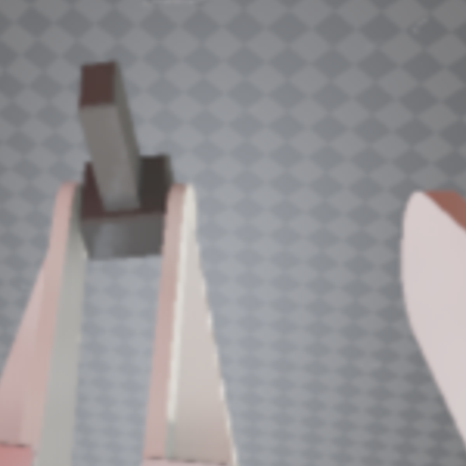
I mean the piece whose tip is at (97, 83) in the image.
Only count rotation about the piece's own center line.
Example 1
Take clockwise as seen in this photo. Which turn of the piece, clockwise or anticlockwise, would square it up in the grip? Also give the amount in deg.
7.8° clockwise
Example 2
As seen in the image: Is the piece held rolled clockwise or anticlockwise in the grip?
anticlockwise
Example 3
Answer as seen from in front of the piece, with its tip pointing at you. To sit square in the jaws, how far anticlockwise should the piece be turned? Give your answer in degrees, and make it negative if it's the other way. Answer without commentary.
-7.8
